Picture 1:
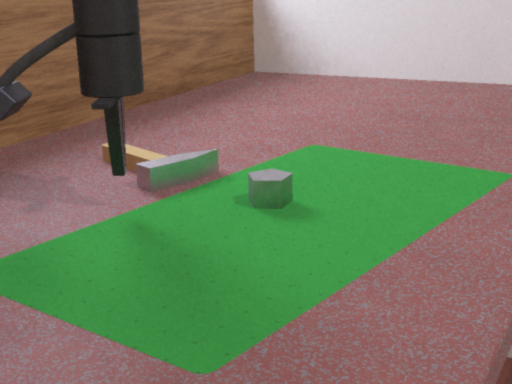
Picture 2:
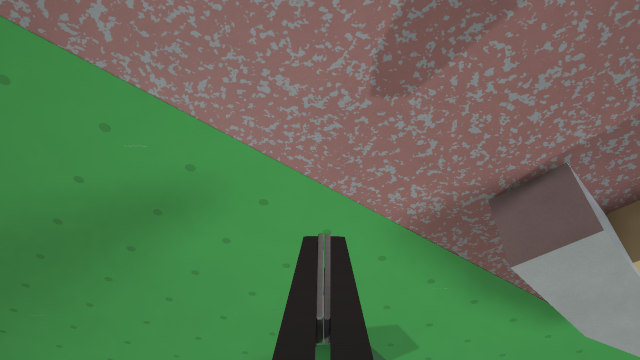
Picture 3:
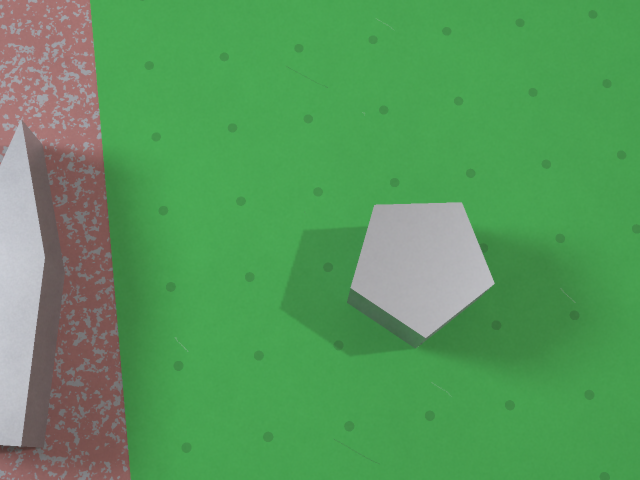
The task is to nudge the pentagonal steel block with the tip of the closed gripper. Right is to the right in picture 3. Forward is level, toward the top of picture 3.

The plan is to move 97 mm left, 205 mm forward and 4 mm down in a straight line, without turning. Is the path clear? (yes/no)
yes
